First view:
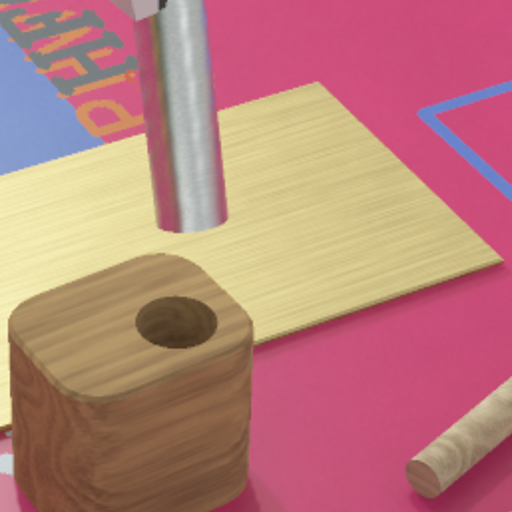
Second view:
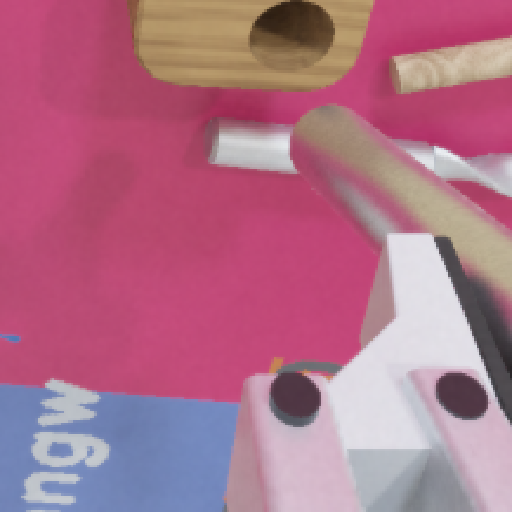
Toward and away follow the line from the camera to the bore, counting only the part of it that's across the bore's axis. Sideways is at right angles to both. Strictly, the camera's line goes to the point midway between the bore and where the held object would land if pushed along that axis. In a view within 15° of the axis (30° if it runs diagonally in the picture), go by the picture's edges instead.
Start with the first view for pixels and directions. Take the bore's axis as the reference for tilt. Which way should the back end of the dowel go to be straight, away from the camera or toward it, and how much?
Toward the camera, 19 degrees.
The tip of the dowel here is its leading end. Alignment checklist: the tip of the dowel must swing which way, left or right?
left
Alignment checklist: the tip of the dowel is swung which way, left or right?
right
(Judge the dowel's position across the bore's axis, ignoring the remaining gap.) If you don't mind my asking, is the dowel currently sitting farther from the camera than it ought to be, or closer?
closer
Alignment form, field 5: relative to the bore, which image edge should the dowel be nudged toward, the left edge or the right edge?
Left edge
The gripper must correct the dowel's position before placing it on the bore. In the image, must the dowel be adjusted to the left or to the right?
To the left
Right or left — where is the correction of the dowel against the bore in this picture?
Left
